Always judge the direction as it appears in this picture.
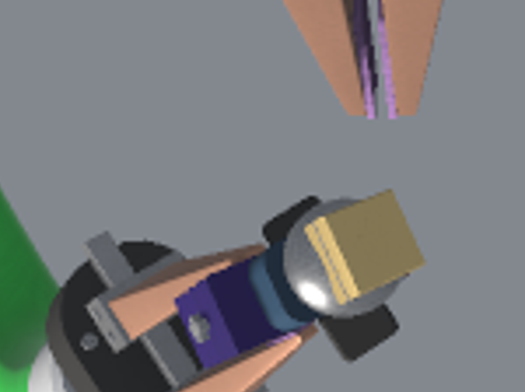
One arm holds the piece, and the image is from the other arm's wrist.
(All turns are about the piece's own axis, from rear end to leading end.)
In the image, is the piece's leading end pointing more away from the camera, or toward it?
toward
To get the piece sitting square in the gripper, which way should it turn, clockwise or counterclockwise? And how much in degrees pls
counterclockwise, 8.6°
